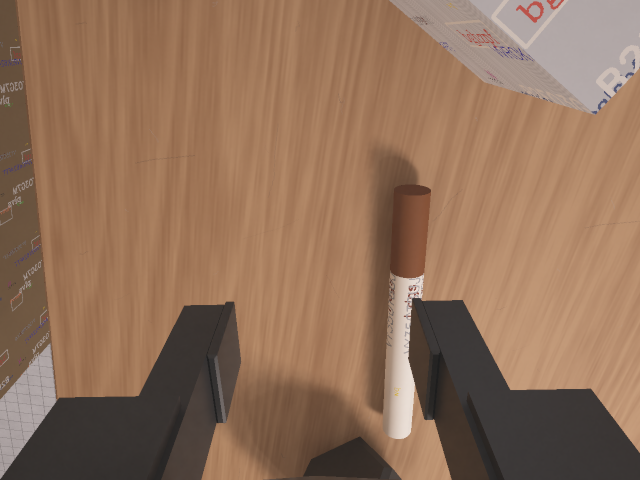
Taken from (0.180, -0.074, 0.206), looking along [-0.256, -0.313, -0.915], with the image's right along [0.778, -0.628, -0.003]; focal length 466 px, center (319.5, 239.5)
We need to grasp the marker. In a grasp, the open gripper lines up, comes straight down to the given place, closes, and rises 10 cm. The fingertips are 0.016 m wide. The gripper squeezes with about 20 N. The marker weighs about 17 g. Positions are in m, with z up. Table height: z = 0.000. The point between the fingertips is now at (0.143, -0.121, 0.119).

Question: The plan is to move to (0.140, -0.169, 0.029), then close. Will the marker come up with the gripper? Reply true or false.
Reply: false
